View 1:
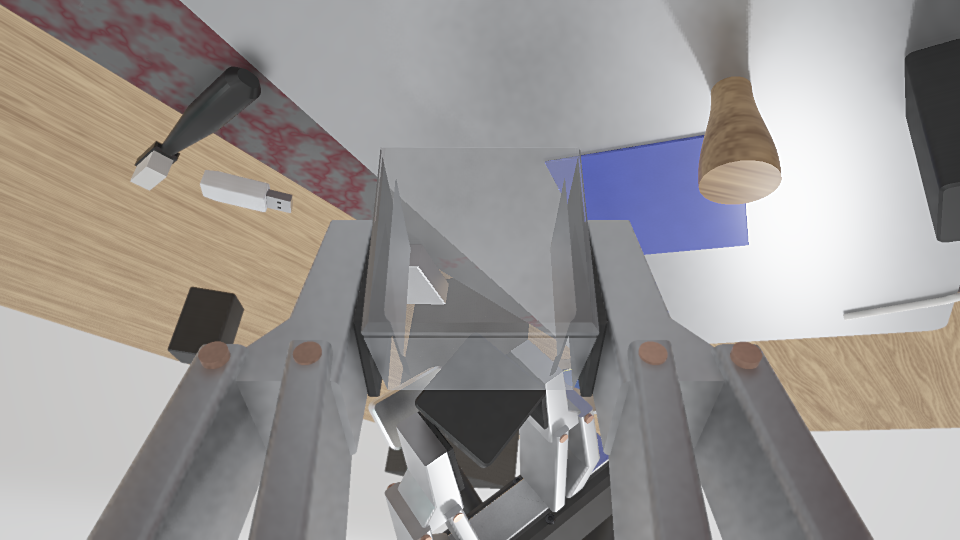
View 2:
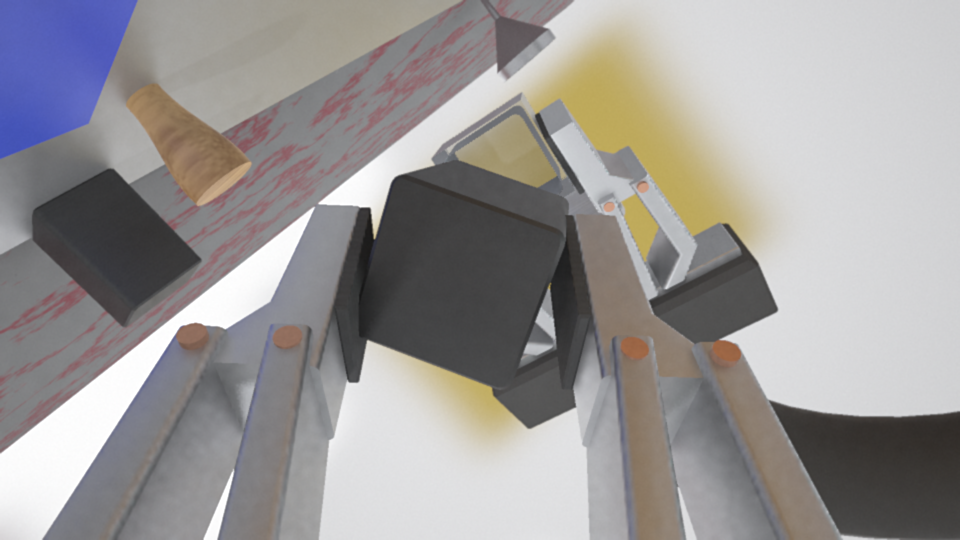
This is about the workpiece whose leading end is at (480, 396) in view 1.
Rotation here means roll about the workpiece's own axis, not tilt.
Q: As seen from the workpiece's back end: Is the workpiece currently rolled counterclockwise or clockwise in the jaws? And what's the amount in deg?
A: clockwise, 16.0 degrees
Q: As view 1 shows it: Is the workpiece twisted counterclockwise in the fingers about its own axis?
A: yes
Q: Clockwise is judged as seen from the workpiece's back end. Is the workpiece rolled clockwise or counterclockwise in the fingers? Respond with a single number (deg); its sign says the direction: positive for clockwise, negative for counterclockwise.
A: 16.0
